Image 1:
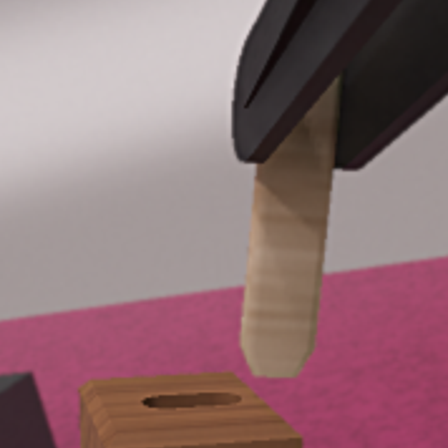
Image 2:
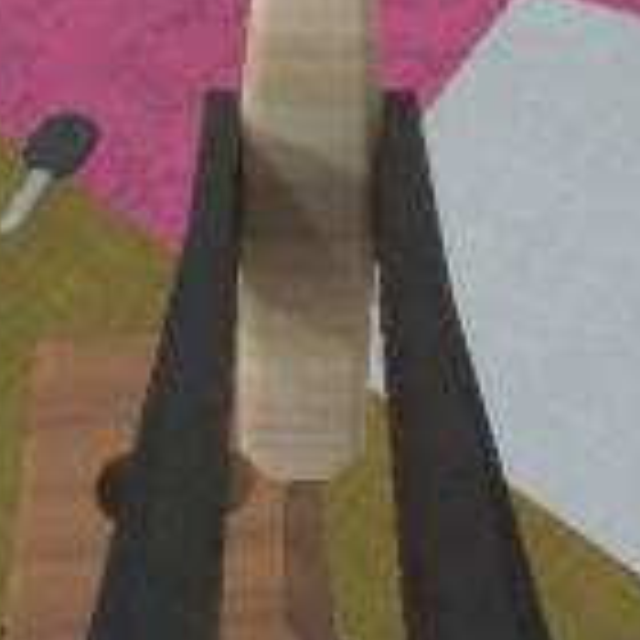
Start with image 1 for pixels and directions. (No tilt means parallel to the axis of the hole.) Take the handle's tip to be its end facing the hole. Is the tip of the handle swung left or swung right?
It's swung left.

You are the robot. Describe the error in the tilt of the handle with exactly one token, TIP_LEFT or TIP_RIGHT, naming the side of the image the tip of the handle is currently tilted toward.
TIP_LEFT

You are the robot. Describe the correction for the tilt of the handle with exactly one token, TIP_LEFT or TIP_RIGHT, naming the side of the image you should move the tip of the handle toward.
TIP_RIGHT

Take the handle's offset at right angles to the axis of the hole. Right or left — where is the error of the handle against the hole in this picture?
Right

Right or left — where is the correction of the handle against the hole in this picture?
Left

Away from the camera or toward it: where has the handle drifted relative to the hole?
Away from it
